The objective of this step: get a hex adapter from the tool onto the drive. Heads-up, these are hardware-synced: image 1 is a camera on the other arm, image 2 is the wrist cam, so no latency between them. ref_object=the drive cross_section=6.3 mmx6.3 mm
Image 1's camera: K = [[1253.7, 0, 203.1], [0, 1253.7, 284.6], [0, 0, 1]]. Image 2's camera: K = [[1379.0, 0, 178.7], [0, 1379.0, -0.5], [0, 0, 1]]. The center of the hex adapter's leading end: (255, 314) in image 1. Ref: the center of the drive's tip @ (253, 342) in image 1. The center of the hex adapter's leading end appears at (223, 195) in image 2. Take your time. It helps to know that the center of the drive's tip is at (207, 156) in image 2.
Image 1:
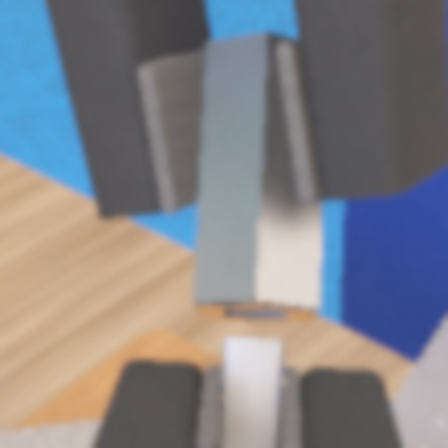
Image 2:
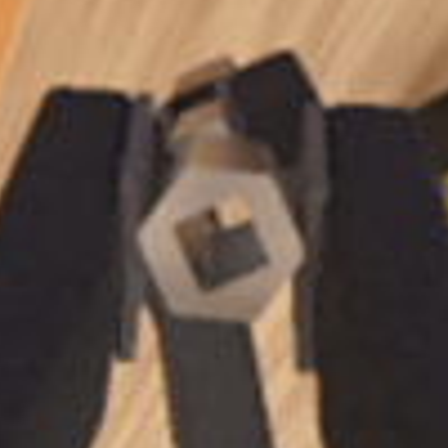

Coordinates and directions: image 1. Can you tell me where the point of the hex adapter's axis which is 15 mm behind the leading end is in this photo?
(261, 176)

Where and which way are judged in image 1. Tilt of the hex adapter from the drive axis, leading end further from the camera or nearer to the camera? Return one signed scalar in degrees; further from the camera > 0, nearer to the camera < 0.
0

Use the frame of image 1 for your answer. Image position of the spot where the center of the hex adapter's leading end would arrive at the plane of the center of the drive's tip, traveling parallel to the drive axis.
(254, 337)

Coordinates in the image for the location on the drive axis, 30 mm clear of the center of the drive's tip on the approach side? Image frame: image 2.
(201, 200)

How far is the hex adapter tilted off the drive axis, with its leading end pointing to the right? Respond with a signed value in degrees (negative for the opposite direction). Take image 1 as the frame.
0

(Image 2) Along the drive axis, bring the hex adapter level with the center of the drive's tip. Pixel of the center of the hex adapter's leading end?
(223, 191)

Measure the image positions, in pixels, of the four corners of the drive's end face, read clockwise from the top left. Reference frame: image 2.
(168, 141), (221, 118), (245, 171), (192, 194)

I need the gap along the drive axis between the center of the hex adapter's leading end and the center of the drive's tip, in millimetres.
2.5

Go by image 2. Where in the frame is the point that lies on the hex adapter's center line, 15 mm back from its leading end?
(222, 218)

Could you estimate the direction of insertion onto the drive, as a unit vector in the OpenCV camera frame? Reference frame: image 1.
[-0.05, 0.99, -0.16]

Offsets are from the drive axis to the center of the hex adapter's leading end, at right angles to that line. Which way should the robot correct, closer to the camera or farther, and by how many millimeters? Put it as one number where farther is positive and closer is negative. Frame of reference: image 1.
+4.3 mm

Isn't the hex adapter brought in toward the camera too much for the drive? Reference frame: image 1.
Yes

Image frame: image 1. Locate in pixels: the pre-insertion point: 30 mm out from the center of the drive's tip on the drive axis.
(264, 77)

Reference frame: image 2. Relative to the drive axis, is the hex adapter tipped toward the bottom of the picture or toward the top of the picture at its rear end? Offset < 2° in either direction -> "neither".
neither

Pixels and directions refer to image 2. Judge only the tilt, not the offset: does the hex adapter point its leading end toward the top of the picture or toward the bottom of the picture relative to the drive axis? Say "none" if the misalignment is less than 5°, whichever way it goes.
none
